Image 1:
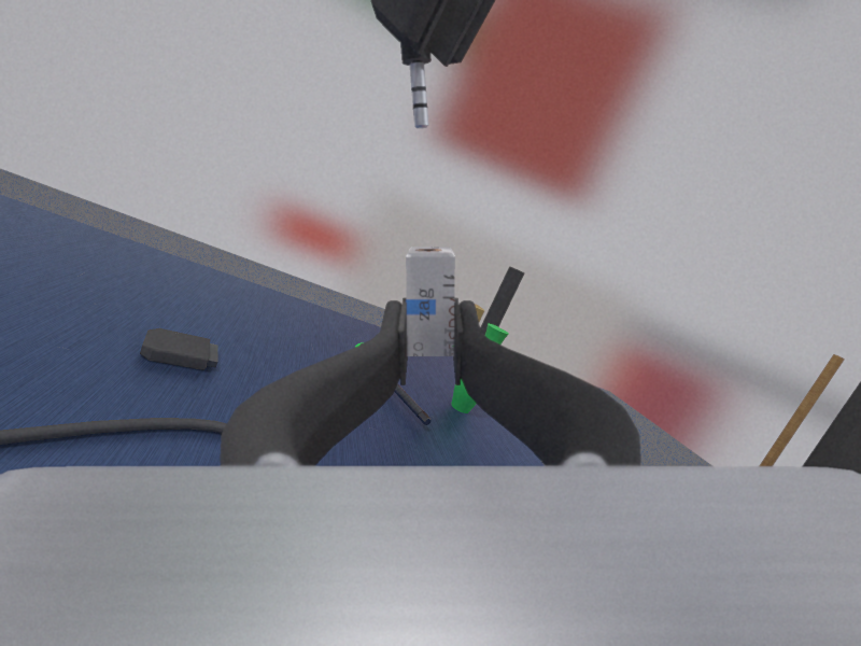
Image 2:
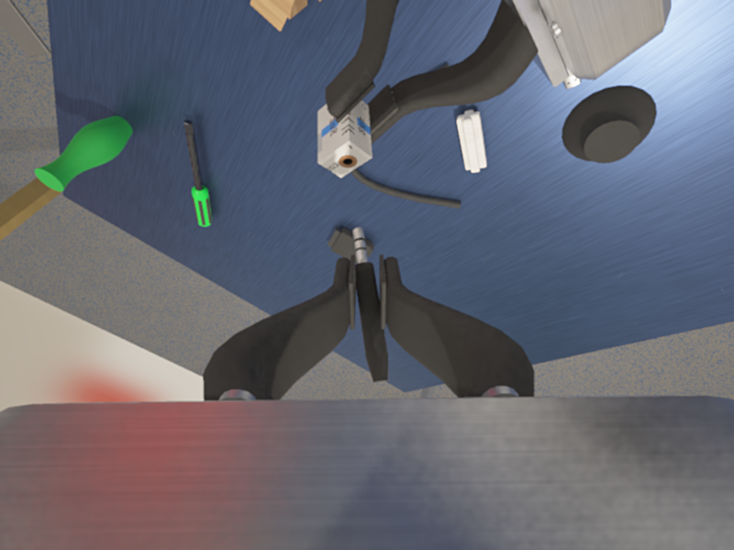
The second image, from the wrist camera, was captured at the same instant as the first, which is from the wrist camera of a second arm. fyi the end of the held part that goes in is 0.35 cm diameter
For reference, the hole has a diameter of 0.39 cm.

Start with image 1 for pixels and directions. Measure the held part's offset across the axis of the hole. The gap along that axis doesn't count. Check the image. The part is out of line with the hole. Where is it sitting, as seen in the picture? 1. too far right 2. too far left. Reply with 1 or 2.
2
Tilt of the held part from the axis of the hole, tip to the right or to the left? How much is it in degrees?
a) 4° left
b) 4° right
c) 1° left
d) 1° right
b
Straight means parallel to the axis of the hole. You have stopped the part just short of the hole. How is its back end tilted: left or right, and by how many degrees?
Left, 4°
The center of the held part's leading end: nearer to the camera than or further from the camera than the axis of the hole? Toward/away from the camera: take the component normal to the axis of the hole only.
nearer
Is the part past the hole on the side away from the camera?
No
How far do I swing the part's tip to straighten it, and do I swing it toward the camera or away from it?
3°, toward the camera
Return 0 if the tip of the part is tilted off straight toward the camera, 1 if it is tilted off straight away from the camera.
1
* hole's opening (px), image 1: (428, 250)
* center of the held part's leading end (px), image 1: (421, 128)
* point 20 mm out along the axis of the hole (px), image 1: (428, 170)
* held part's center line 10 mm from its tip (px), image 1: (418, 81)
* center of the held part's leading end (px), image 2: (357, 229)
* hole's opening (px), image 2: (347, 161)
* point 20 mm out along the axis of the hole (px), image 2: (349, 206)
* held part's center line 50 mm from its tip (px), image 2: (380, 377)
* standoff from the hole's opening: 30 mm
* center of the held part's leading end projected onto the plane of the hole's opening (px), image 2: (354, 161)
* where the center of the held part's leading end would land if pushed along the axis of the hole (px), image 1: (422, 250)
